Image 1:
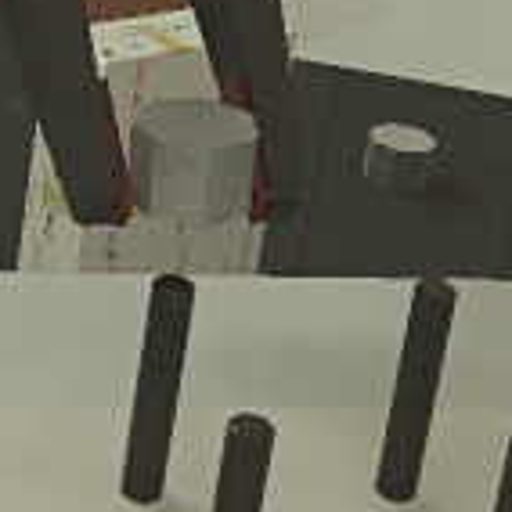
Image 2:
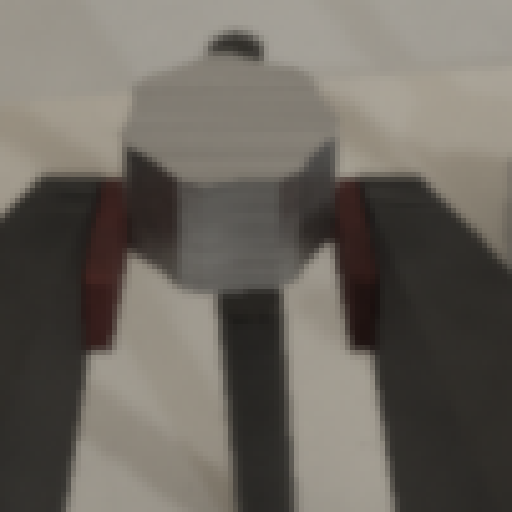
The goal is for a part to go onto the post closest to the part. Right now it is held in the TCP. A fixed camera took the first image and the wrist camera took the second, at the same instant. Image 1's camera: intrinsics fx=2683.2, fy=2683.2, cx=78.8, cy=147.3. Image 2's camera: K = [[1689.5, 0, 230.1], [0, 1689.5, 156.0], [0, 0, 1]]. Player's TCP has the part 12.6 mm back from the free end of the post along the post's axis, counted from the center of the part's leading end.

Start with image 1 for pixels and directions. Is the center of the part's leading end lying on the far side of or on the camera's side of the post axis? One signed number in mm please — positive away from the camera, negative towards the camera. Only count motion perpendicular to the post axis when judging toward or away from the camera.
3.7

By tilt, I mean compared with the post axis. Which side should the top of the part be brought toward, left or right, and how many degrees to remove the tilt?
Right, 3°

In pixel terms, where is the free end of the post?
(174, 282)

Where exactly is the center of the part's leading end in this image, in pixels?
(188, 200)

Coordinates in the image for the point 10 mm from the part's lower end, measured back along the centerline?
(194, 142)

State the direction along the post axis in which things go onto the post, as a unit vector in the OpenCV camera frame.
[-0.13, 0.91, 0.39]

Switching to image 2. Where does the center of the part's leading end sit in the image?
(229, 227)

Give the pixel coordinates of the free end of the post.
(249, 296)

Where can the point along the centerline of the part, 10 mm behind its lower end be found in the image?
(229, 144)

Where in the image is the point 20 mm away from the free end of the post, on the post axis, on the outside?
(237, 142)

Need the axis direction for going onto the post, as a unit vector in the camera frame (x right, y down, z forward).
[0.06, 0.77, 0.63]

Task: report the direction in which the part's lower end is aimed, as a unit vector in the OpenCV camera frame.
[0.00, 0.78, 0.63]

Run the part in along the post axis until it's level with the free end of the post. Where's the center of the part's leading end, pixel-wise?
(237, 321)

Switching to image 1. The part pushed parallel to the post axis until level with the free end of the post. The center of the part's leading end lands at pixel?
(177, 272)

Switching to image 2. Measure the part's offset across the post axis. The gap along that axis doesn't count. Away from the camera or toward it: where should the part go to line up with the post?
Away from it
